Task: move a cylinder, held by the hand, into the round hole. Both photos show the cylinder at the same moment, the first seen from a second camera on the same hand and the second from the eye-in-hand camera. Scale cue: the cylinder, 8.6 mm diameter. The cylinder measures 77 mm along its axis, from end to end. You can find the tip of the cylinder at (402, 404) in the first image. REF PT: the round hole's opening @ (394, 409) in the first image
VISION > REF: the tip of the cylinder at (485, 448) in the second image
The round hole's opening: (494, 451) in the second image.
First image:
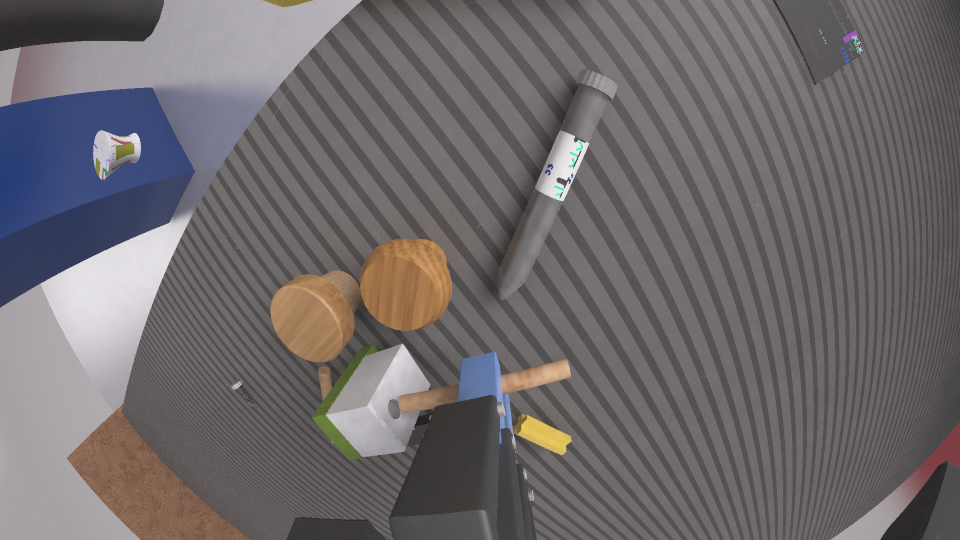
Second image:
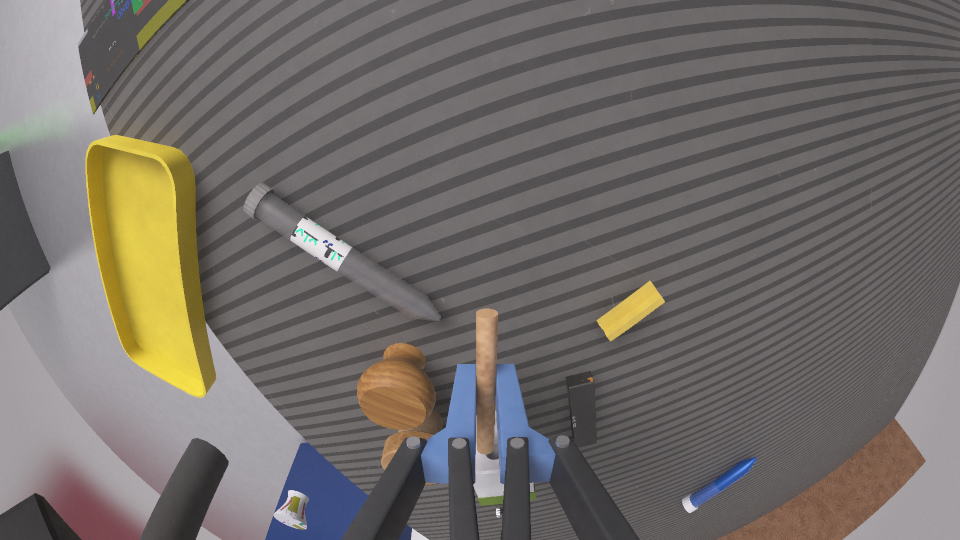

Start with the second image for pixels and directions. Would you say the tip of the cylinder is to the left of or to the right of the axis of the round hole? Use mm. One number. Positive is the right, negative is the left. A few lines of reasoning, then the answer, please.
Tip at (485, 448), round hole at (494, 451)
Gap along the axis ≈ 8.0 mm
Pushed straight in, it lands at (487, 456)
Its miss has a component of 8.0 px to the left
Scale that way ≈ 1.93 px/mm
Offset = 8.0 / 1.93 = 4.1 mm
So: -4.1

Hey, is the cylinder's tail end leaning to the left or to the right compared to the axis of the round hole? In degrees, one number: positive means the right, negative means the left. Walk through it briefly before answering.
Tip at (485, 448)
50 mm back along its center line: (486, 369)
If it were straight, that would be at (464, 381)
The difference has a component of 24.4 px to the right
At about 2.41 px/mm, that's 24.4 / 2.41 = 10.1 mm
Its tail end leans asin(10.1 / 50) = 12° that way, so its tip points to the left
So: 12

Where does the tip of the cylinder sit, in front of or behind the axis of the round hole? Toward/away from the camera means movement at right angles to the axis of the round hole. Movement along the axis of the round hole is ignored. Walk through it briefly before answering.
The second image: tip at (485, 448), round hole at (494, 451)
The first image: tip at (402, 404), round hole at (394, 409)
Let g be the gap along the axis, d the offset away from the second image's camera, and s the offset to the right in the second image
s ≈ -4.2 mm
In the second image it looks 3.0 mm out along the axis: 0.56 g + 0.83 d + 0.02 s = 3.0
In the first image it looks 3.9 mm out along the axis: 0.81 g + 0.39 d + 0.44 s = 3.9
Solving: g = 7.9 mm, d = -1.6 mm
So: In front

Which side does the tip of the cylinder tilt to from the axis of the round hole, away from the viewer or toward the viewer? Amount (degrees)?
Toward, 6°
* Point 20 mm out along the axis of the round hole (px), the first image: (429, 401)
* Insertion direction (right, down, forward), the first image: [-0.89, 0.36, 0.27]
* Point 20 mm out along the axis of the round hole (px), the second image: (488, 430)
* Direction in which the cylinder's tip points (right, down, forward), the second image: [0.00, 0.94, 0.33]
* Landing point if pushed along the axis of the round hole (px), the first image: (388, 407)

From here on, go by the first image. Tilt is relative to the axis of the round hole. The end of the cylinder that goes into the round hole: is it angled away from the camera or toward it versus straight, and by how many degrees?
Toward the camera, 12°

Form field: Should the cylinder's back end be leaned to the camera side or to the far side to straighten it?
The back end should be leaned 12° to the camera side.

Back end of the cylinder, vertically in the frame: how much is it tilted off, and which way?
4°, down
